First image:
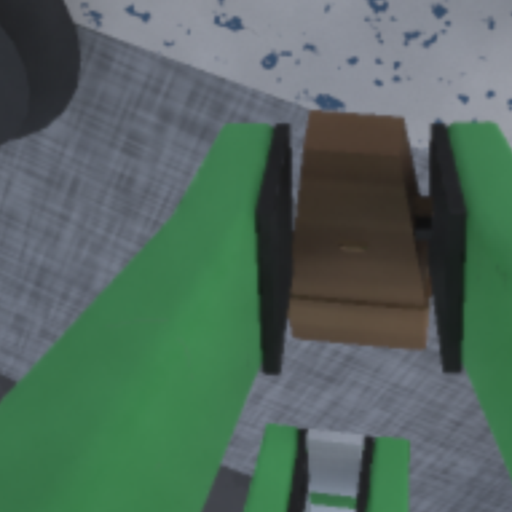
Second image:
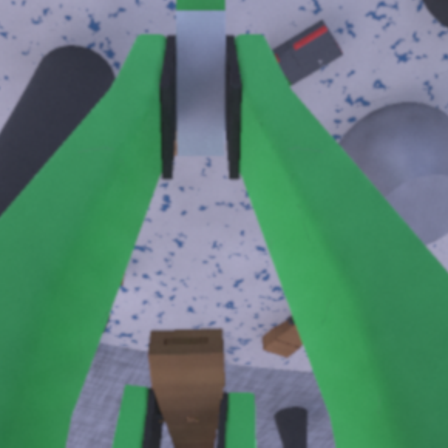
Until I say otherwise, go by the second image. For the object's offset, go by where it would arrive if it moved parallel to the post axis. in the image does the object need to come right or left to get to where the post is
right
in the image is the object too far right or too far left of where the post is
too far left
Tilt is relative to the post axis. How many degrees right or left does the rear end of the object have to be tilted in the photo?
3° left.
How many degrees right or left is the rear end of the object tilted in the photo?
3° right.
